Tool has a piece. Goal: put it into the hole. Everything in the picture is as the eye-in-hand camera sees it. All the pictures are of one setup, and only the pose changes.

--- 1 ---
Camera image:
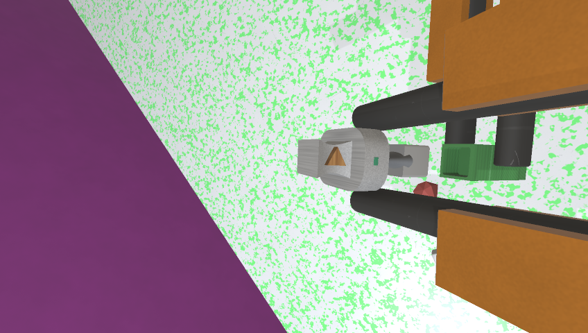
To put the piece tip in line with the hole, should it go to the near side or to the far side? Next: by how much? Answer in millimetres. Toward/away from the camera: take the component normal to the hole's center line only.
0.0 mm
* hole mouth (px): [455, 161]
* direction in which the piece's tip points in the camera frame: [0.93, 0.01, 0.37]

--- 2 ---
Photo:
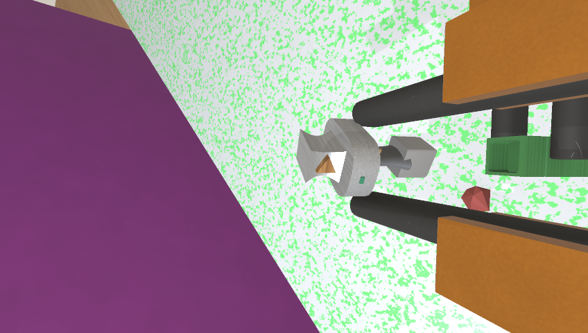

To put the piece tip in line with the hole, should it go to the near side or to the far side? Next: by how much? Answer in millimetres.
8.3 mm to the near side
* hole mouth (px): [503, 156]
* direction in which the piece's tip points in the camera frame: [0.98, 0.00, 0.22]
